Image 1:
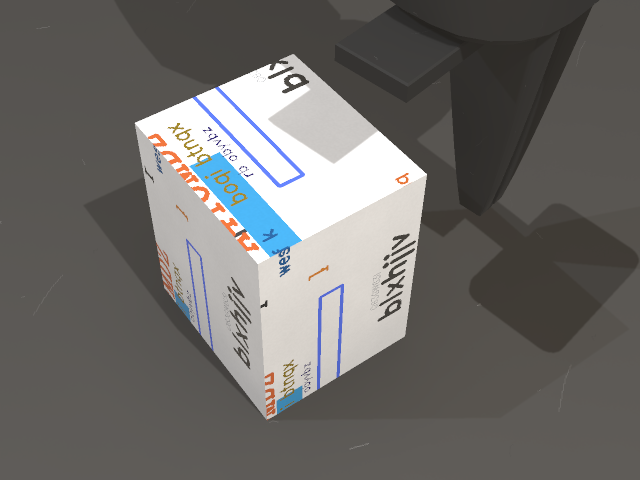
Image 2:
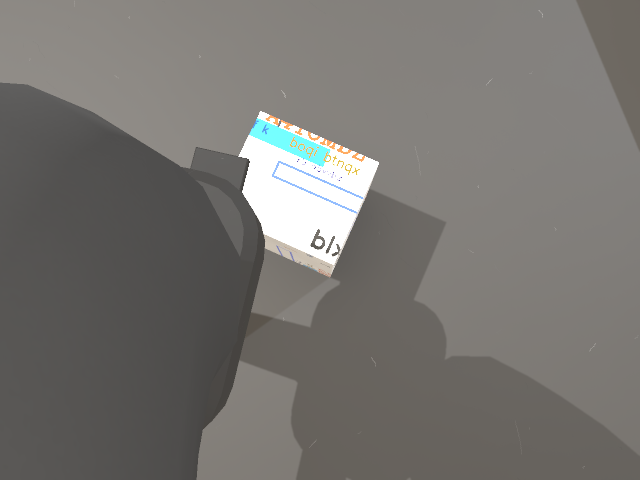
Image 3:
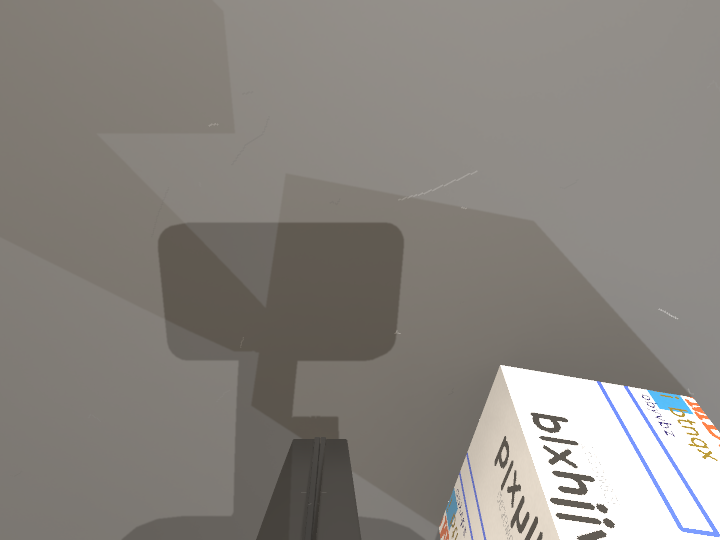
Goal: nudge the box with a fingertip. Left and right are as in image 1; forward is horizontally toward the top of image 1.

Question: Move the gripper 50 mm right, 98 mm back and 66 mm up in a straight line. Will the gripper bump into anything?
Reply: No
